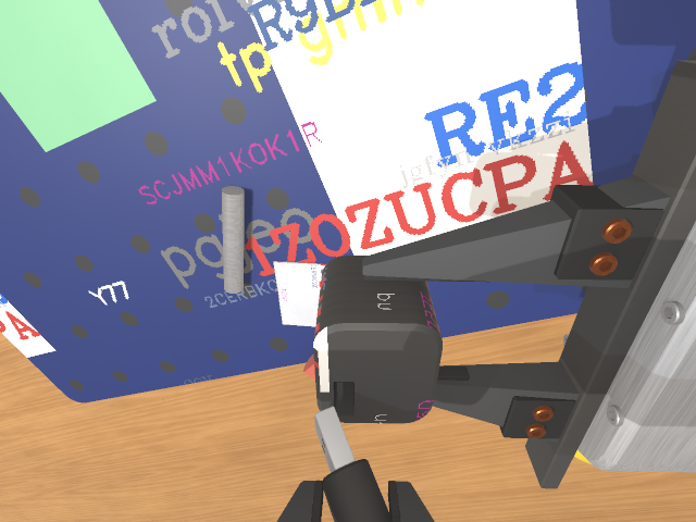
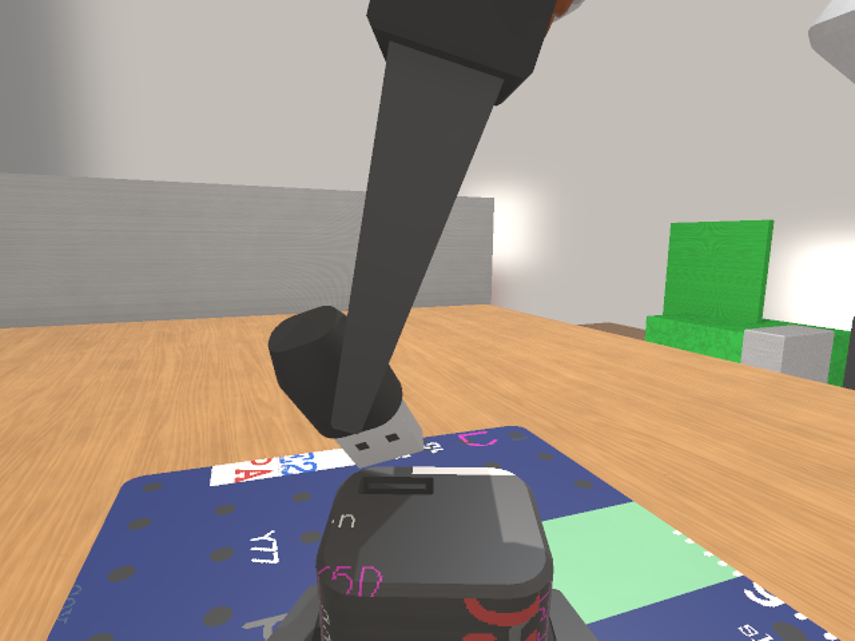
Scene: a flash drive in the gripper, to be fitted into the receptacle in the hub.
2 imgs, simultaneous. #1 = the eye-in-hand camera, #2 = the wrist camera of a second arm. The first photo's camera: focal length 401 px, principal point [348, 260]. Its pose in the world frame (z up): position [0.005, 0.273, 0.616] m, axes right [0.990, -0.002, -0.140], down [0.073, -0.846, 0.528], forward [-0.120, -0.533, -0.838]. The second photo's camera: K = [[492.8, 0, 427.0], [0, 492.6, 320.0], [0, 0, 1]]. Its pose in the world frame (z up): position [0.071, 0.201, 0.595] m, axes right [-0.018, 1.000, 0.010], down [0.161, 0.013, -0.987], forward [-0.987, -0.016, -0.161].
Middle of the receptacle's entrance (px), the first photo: [344, 399]
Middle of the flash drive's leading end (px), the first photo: [323, 417]
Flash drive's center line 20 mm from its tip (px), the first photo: [359, 512]
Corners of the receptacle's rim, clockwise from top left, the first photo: [333, 381], [354, 381], [354, 416], [334, 415]
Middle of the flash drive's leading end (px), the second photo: [391, 449]
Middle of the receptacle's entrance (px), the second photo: [396, 485]
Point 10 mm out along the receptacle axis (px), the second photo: [395, 431]
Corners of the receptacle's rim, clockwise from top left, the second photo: [361, 476], [433, 477], [433, 494], [357, 493]
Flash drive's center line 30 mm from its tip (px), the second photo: [302, 329]
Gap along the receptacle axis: 4.0 mm
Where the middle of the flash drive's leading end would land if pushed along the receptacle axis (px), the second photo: [391, 469]
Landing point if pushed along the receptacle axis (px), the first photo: [324, 402]
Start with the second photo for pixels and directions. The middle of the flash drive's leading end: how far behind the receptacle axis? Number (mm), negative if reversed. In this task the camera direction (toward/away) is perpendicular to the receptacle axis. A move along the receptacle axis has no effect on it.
4.6
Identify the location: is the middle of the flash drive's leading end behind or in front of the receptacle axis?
Behind
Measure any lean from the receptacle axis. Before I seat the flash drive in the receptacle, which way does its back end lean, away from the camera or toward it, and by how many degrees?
Toward the camera, by 23 degrees.
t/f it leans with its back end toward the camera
true
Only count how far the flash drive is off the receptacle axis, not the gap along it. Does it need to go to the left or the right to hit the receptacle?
right
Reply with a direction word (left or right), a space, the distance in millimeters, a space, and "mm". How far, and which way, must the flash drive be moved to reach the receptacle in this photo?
right 0.8 mm
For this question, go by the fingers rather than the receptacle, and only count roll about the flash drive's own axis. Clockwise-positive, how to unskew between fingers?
-5°
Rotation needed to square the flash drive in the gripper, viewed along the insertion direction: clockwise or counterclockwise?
Counterclockwise
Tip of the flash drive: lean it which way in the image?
Left
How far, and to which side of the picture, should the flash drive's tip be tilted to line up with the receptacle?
22° to the left
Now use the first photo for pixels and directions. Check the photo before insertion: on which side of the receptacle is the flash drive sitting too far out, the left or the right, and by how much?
The left, 4.5 mm
